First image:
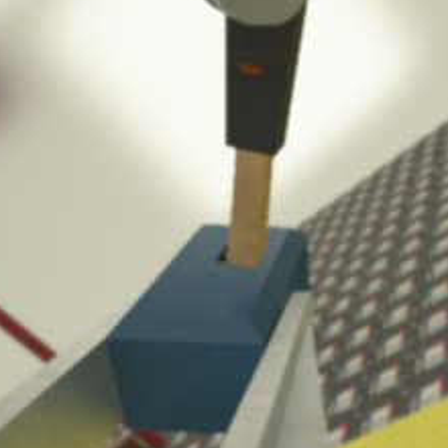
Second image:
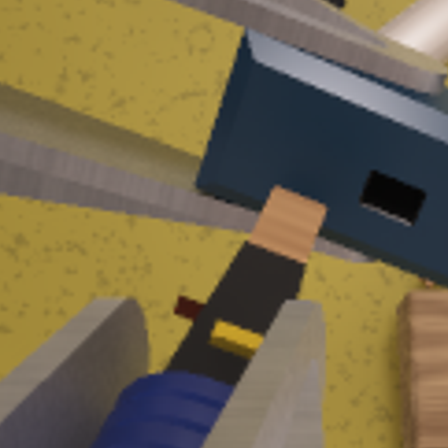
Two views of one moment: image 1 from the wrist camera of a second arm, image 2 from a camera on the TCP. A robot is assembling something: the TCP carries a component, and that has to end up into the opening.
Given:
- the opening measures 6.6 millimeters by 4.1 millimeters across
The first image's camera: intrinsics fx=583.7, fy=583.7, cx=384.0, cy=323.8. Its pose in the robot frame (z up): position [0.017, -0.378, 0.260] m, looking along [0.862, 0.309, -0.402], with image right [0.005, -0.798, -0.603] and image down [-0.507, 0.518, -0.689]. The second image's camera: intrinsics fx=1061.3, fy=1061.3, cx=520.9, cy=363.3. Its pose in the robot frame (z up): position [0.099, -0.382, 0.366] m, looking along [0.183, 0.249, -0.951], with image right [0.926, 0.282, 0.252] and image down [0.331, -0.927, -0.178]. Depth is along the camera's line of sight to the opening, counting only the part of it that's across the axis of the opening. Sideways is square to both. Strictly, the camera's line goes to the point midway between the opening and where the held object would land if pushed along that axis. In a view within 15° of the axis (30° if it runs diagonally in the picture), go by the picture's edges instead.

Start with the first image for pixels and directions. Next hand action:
Swing the component's back end 10 degrees to the left, pivoting on its tip. Move the component 1.5 mm to the left and 10.6 mm further from the camera. Then slide it straight in.
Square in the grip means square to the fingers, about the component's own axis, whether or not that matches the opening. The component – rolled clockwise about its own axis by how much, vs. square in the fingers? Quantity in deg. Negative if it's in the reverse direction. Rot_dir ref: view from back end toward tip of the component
22
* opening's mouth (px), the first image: (235, 252)
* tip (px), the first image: (246, 257)
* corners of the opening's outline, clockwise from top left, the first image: (228, 244), (253, 245), (243, 262), (216, 261)
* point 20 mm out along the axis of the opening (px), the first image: (220, 120)
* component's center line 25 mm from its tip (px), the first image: (262, 65)
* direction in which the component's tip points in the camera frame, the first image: [-0.19, 0.85, 0.48]
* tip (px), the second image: (296, 209)
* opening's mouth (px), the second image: (392, 198)
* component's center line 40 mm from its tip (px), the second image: (203, 424)
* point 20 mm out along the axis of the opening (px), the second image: (375, 256)
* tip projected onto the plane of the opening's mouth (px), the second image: (302, 199)
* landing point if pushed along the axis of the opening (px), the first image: (249, 281)
